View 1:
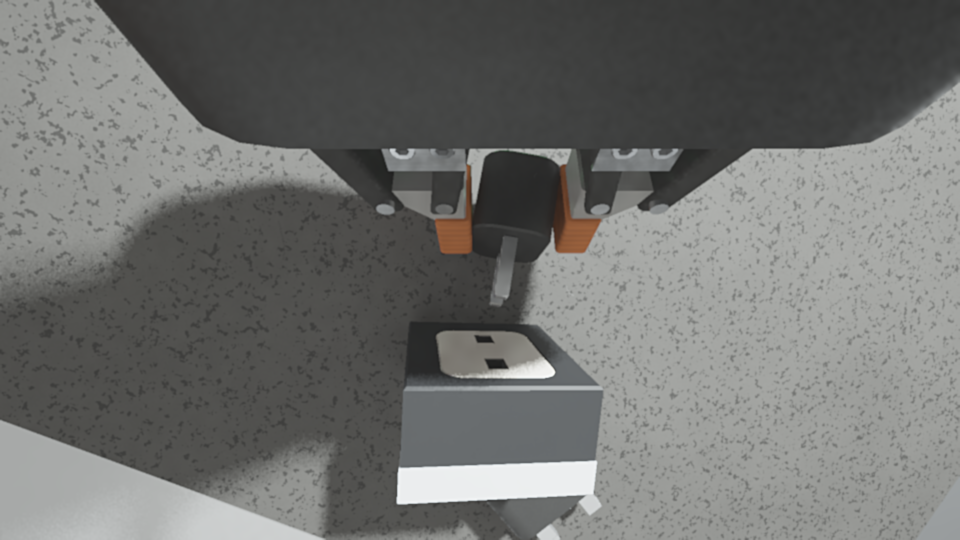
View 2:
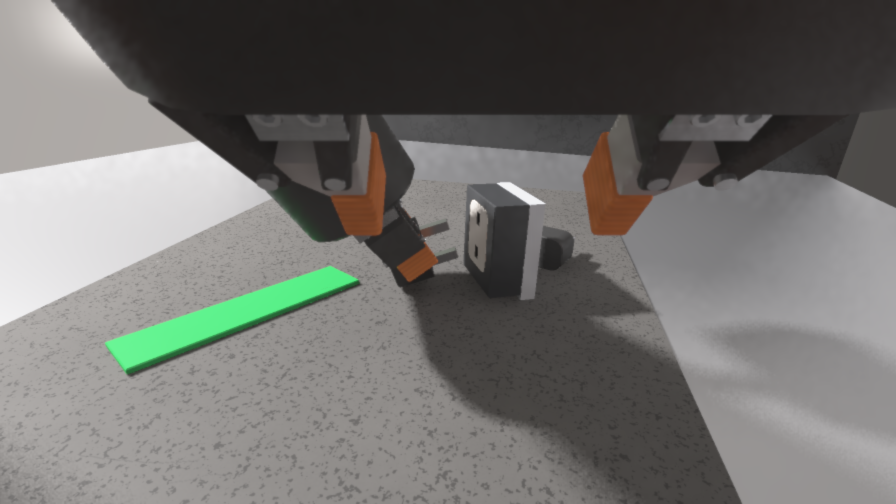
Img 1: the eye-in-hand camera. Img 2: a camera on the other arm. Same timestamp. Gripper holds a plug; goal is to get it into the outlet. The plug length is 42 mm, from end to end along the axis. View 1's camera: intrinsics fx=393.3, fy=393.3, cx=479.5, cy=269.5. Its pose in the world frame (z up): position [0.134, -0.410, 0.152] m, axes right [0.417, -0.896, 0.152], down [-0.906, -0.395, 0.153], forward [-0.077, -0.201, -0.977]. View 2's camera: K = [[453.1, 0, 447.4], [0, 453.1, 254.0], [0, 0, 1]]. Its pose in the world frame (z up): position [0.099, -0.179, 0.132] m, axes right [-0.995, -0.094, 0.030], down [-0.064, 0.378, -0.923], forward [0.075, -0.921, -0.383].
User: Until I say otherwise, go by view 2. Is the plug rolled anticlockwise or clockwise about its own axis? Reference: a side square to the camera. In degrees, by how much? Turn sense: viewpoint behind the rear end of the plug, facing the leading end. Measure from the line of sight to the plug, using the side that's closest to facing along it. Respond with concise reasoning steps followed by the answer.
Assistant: Across its leading end, its midline runs from (447, 219) to (458, 256)
Square to the camera, that would run from (446, 216) to (459, 259)
So it's rolled about 33° clockwise
Answer: 33° clockwise
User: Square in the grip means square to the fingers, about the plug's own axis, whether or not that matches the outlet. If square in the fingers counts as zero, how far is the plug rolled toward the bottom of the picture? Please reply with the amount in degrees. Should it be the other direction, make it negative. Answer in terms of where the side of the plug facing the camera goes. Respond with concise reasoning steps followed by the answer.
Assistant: Across its leading end, its midline runs from (447, 219) to (458, 256)
Square in the fingers, that would run from (447, 219) to (458, 255)
So it's rolled about 2° toward the top of the picture
Answer: -2
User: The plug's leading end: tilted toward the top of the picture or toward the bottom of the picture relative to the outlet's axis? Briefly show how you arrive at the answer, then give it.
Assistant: Leading end at (452, 238)
10 mm back along its center line: (437, 243)
If it were straight, that would be at (437, 239)
The difference has a component of 3.8 px toward the bottom of the picture
At about 1.61 px/mm, that's 3.8 / 1.61 = 2.4 mm
Its rear end leans asin(2.4 / 10) = 14° that way, so its leading end points toward the top of the picture
Answer: Up
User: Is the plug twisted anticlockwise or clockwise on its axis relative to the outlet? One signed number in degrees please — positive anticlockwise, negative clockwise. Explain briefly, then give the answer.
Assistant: Across its leading end, its midline runs from (447, 219) to (458, 256)
Matched to the outlet, that would run from (446, 217) to (458, 257)
So it's rolled about 10° clockwise
Answer: -10
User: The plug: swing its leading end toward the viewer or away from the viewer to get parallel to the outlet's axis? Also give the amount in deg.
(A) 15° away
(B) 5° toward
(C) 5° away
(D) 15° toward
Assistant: A
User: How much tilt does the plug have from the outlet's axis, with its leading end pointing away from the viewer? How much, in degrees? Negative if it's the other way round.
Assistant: -15
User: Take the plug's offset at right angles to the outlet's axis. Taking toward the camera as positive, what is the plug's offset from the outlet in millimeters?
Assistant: -2.1 mm
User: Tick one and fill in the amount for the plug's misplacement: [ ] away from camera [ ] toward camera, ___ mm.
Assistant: Away from camera, 2.1 mm
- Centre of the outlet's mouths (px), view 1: (489, 350)
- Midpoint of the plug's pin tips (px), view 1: (497, 301)
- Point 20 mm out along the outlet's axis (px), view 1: (494, 288)
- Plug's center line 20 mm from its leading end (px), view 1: (507, 241)
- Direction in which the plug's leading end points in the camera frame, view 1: [-0.17, 0.97, -0.19]
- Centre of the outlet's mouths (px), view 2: (477, 235)
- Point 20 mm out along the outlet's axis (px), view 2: (446, 237)
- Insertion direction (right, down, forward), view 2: [0.96, -0.08, 0.26]
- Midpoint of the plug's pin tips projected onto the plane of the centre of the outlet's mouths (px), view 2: (476, 236)
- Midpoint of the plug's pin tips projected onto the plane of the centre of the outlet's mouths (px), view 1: (494, 348)
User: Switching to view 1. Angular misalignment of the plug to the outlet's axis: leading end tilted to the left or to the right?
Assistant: Left
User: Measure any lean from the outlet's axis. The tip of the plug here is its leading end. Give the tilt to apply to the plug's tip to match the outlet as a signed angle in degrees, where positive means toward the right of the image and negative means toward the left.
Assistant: +5°
